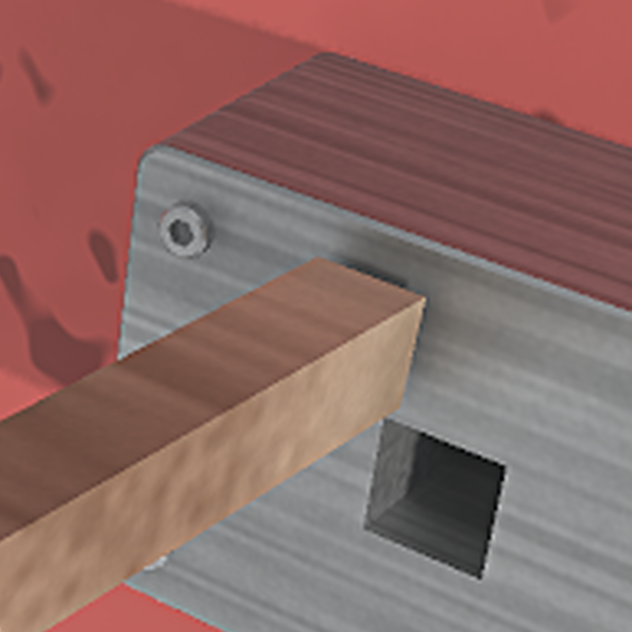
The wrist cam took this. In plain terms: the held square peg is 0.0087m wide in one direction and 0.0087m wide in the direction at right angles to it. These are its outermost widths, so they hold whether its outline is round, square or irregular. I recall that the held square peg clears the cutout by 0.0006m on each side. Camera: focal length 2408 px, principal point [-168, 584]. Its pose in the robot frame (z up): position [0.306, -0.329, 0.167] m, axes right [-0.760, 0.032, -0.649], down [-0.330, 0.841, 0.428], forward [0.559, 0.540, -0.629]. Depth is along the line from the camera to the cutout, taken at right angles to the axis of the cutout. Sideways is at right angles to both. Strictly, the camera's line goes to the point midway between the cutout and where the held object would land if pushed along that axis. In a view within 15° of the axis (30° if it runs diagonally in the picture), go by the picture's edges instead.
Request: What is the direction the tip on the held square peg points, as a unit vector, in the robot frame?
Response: [0.00, 0.08, -1.00]
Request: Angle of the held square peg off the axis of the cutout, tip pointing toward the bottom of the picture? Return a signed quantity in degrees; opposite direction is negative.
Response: +3
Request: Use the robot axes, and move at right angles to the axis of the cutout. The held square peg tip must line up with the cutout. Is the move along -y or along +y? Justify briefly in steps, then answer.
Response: Move toward the bottom of the picture ≈ 12.7 mm, along [-0.77, 0.64, 0.00]
Move to the far side ≈ 5.5 mm, along [0.64, 0.77, 0.00]
y: 12.7 × 0.64 + 5.5 × 0.77 = 12.4 mm
Final answer: +y
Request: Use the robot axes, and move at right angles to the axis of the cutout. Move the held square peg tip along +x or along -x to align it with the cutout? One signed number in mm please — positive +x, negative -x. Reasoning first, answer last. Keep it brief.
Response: Move toward the bottom of the picture ≈ 12.7 mm, along [-0.77, 0.64, 0.00]
Move to the far side ≈ 5.5 mm, along [0.64, 0.77, 0.00]
x: 12.7 × -0.77 + 5.5 × 0.64 = -6.3 mm
Final answer: -6.3
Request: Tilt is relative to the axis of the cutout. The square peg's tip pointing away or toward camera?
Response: away
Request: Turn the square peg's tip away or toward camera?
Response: toward
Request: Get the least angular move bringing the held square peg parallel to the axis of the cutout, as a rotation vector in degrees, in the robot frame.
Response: [-5, 0, 0]
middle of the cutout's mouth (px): [432, 498]
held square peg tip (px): [361, 330]
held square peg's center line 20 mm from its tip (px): [210, 417]
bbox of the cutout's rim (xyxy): [363, 416, 507, 580]
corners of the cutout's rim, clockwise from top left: [383, 416], [507, 466], [481, 580], [363, 528]
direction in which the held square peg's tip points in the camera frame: [0.65, -0.36, 0.67]
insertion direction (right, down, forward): [0.65, -0.43, 0.63]
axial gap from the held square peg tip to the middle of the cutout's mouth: 1.4 mm
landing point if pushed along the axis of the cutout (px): [371, 323]
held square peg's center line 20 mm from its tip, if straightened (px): [208, 439]
